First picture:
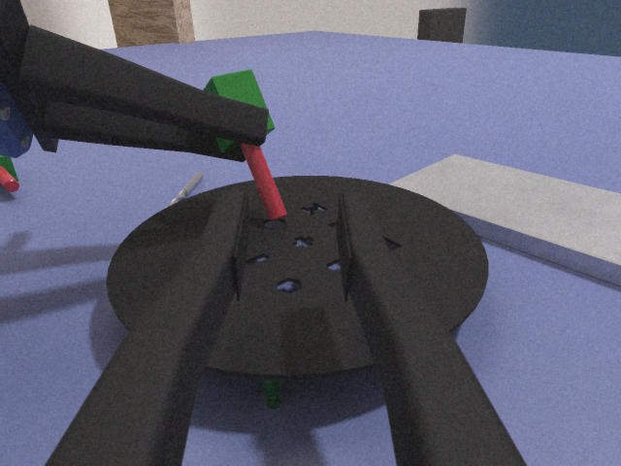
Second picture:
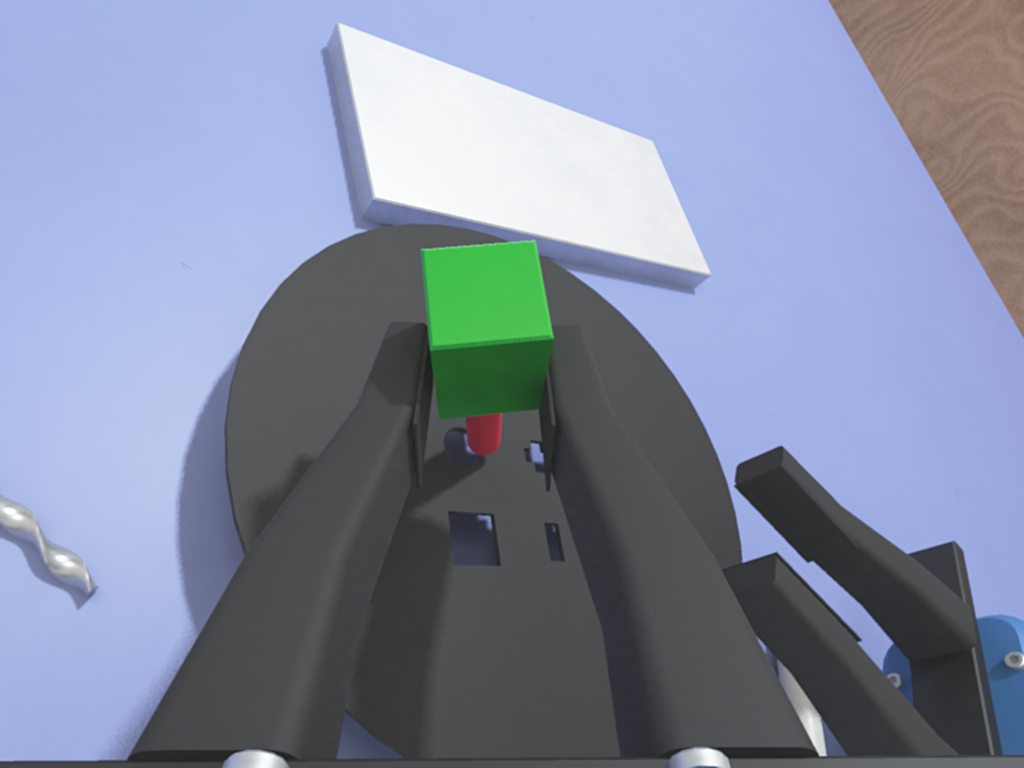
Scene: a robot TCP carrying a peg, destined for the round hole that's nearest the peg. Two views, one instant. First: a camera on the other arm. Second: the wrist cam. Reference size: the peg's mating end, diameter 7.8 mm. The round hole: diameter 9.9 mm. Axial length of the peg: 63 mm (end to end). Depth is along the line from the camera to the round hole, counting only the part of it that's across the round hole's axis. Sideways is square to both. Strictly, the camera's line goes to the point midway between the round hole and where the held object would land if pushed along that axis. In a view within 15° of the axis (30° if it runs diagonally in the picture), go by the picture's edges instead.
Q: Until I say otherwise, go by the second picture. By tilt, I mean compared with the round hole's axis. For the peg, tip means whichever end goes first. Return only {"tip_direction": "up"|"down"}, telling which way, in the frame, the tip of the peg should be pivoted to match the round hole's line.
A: {"tip_direction": "up"}

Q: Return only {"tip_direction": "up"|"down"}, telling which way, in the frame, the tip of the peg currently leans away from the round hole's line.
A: {"tip_direction": "down"}

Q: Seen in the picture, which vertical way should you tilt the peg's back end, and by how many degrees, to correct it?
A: Down, 17°

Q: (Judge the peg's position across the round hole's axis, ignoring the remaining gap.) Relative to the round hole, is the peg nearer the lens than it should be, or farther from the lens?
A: Farther

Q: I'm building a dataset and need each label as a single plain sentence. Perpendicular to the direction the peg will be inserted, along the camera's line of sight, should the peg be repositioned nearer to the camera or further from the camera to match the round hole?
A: It should be repositioned nearer to the camera.

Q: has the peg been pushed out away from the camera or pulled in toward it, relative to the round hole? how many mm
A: pushed out away from the camera, 3.4 mm

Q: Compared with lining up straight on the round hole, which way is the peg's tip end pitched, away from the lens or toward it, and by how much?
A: Away from the lens, 27°
